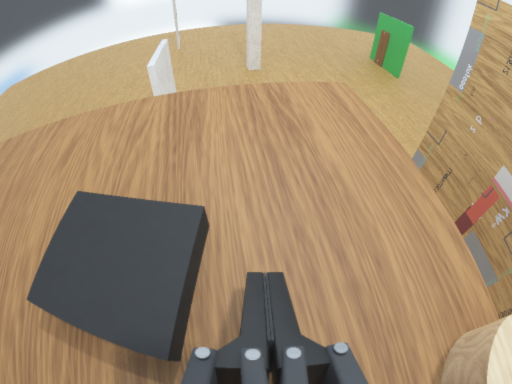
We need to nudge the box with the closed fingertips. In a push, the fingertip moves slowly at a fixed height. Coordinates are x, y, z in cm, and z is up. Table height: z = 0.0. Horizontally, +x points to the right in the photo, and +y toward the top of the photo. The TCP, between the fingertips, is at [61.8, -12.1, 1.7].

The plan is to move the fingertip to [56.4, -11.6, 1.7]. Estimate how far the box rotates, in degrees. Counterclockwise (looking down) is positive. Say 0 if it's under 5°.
0

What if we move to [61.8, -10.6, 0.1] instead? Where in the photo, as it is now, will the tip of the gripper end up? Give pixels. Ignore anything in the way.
[263, 273]

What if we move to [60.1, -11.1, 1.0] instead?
[232, 275]

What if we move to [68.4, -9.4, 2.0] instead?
[376, 237]
